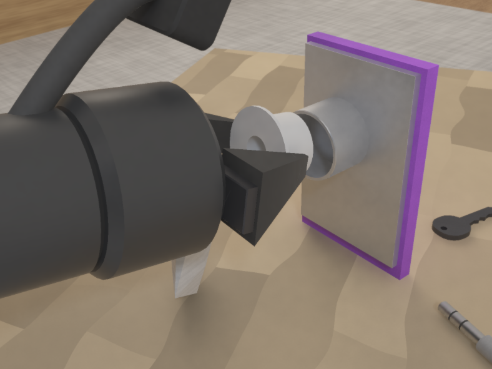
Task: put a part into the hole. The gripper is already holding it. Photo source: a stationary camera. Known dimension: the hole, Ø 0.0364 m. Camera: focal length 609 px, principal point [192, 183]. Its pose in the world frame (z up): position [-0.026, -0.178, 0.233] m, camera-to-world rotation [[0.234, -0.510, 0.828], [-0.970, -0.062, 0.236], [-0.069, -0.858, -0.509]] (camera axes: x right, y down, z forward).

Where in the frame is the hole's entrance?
[308, 146]

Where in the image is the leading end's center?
[290, 144]

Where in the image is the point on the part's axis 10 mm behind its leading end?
[275, 147]

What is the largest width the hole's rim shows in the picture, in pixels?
67

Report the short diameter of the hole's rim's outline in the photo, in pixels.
43

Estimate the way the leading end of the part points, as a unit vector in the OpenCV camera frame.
[0.84, -0.19, 0.50]

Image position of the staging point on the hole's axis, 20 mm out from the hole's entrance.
[280, 158]

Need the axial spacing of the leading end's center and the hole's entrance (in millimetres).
13.2

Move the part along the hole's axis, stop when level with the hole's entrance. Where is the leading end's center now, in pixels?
[308, 136]

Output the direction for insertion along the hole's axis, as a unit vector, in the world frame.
[0.75, -0.66, 0.00]

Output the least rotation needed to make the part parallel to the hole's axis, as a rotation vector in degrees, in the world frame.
[-6, -6, 3]

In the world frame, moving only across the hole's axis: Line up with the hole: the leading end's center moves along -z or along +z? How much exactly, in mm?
5.9 mm -z

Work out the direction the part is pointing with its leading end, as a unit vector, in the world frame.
[0.71, -0.69, -0.15]

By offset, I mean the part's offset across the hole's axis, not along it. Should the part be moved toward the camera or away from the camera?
away from the camera

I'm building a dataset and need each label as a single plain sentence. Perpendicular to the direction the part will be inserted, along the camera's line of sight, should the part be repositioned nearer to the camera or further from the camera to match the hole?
It should be repositioned further from the camera.

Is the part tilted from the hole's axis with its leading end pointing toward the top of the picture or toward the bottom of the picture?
down

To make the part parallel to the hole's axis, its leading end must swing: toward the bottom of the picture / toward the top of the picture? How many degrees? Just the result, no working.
9° up

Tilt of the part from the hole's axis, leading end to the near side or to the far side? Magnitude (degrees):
3° to the far side

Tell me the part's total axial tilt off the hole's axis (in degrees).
9
